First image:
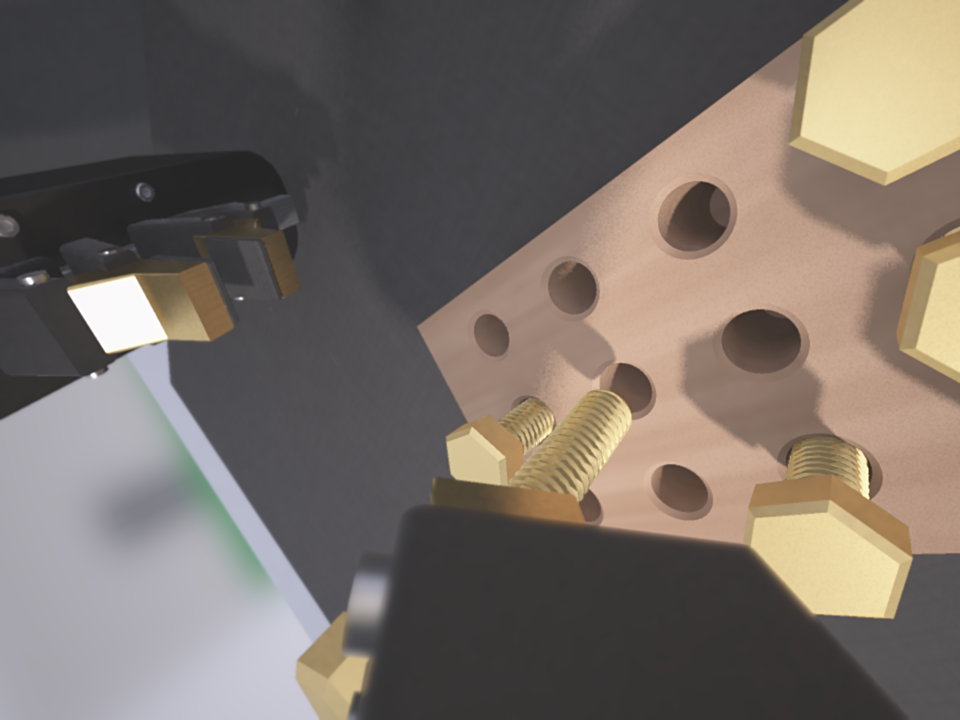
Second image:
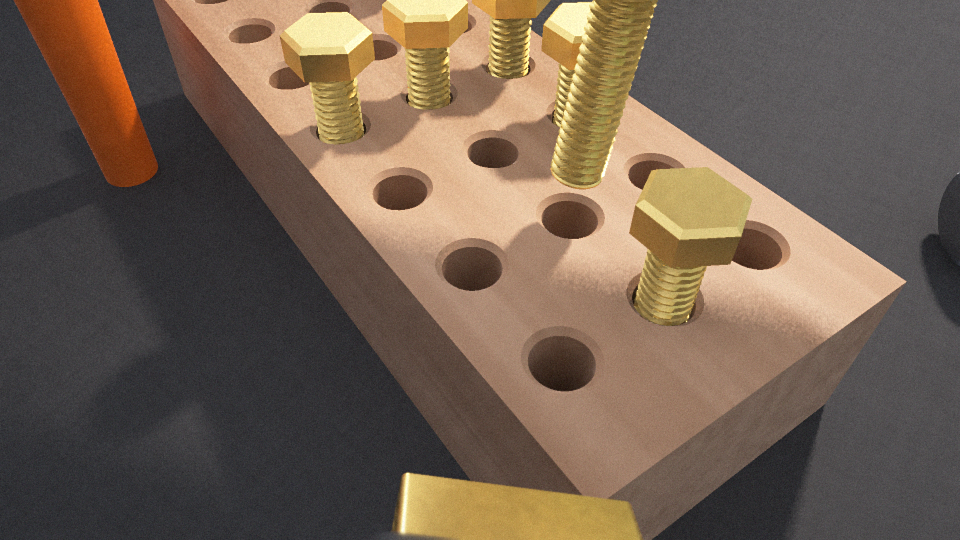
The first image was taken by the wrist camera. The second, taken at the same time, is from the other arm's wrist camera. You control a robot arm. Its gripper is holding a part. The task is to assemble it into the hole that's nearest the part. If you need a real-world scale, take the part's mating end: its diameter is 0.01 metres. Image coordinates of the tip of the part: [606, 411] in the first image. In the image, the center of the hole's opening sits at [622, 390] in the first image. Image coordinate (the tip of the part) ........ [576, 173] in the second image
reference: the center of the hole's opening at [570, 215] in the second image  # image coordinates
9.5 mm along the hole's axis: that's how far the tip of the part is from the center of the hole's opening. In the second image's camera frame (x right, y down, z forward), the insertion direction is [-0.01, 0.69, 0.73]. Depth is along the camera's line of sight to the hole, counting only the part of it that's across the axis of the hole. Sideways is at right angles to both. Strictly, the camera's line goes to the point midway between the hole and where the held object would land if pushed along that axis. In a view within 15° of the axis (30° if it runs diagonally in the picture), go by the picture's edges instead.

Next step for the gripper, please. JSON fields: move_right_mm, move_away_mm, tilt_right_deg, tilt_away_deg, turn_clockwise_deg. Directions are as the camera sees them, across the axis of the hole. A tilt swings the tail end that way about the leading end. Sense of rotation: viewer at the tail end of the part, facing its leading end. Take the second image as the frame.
{"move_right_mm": 0.0, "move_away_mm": -0.7, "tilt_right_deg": -6, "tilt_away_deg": -3, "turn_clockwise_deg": 0}
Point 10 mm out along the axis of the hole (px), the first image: [601, 410]
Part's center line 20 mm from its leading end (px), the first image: [554, 478]
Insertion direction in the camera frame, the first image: [0.62, -0.32, 0.71]
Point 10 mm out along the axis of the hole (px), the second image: [575, 174]
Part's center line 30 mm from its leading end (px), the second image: [619, 17]
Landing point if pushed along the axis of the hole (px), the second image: [570, 212]
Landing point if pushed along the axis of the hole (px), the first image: [626, 391]
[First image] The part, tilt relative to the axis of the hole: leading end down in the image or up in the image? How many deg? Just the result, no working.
Up, 5°
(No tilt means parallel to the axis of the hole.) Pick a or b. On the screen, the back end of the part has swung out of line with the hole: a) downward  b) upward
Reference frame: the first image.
a
